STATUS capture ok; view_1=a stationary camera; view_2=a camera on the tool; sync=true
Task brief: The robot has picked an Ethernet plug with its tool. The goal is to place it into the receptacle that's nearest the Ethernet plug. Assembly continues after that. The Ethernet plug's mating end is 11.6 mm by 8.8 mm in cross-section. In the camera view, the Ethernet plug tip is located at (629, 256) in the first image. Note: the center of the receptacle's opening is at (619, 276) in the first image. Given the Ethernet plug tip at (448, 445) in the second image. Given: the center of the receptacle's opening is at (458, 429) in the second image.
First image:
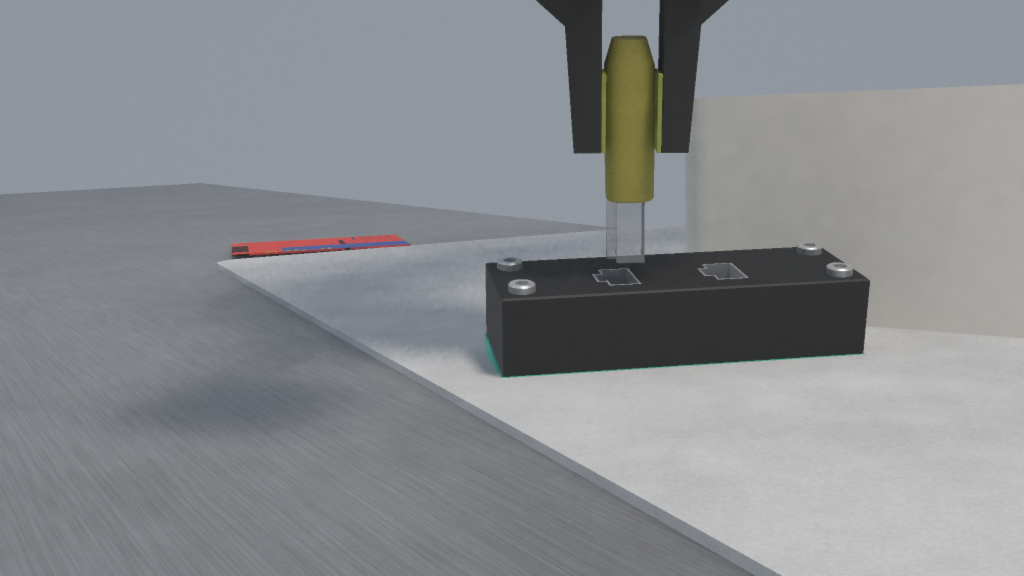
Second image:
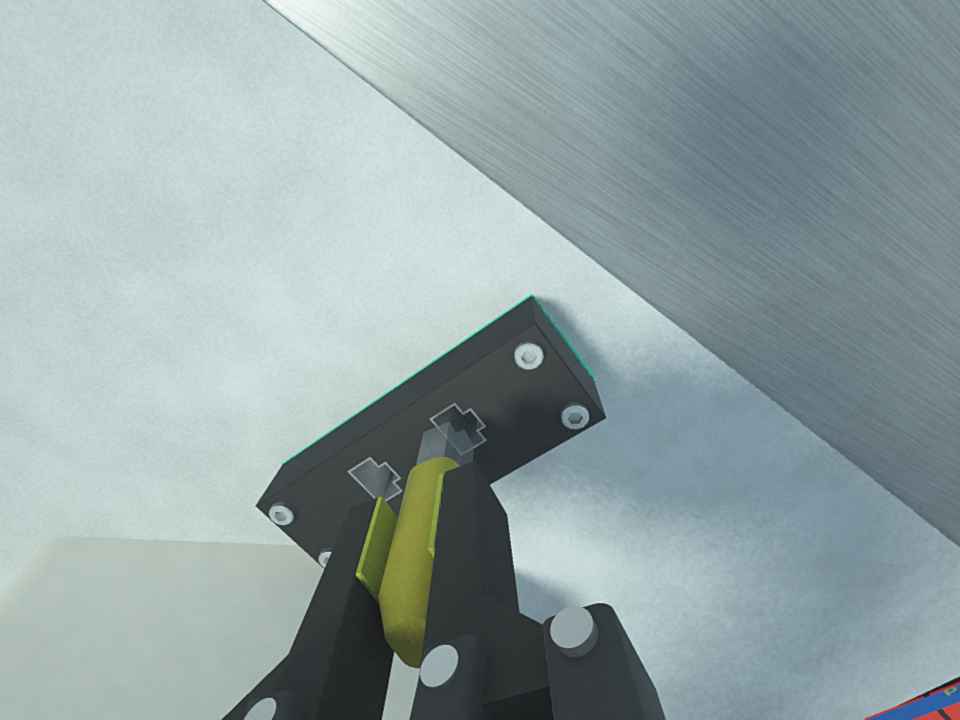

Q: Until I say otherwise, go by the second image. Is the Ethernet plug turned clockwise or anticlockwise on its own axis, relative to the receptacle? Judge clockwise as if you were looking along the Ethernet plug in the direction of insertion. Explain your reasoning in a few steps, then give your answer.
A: Across its tip, its midline runs from (431, 452) to (464, 439)
Matched to the receptacle, that would run from (433, 455) to (462, 436)
So it's rolled about 11° clockwise
Answer: clockwise

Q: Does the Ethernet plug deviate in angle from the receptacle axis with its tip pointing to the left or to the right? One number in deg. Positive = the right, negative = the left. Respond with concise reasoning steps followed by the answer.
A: Tip at (448, 445)
50 mm back along its center line: (420, 630)
If it were straight, that would be at (413, 633)
The difference has a component of 6.1 px to the right
At about 6.76 px/mm, that's 6.1 / 6.76 = 0.9 mm
Its tail end leans asin(0.9 / 50) = 1° that way, so its tip points to the left
Answer: -1

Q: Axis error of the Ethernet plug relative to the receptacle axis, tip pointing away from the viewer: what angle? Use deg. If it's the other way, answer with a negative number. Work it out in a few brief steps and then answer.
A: Tip at (448, 445)
50 mm back along its center line: (420, 630)
If it were straight, that would be at (413, 633)
The difference has a component of 3.9 px toward the viewer
At about 4.69 px/mm, that's 3.9 / 4.69 = 0.8 mm
Its tail end leans asin(0.8 / 50) = 1° that way, so its tip points away from the viewer
Answer: 1

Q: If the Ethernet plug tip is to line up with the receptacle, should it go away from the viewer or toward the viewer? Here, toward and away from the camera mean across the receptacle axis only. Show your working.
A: The second image: tip at (448, 445), receptacle at (458, 429)
The first image: tip at (629, 256), receptacle at (619, 276)
Let g be the gap along the axis, d the offset away from the second image's camera, and s the offset to the right in the second image
s ≈ -1.7 mm
In the second image it looks 4.1 mm out along the axis: 0.53 g + 0.85 d + 0.01 s = 4.1
In the first image it looks 5.0 mm out along the axis: 0.95 g + 0.26 d + 0.16 s = 5.0
Solving: g = 5.1 mm, d = 1.7 mm
Answer: toward

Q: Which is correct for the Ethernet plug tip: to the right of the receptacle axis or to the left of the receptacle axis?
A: left

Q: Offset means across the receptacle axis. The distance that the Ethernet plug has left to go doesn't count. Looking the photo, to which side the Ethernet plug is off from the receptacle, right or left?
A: Left
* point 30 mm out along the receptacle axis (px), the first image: (621, 155)
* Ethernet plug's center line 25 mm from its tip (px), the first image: (629, 155)
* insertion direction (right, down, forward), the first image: [0.01, 0.95, 0.31]
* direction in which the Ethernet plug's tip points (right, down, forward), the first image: [0.03, 0.95, 0.31]
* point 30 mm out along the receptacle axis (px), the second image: (444, 513)
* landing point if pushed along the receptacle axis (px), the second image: (450, 434)
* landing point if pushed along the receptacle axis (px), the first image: (628, 276)

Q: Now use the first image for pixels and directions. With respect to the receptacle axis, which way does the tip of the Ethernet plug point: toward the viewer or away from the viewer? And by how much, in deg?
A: 0 degrees
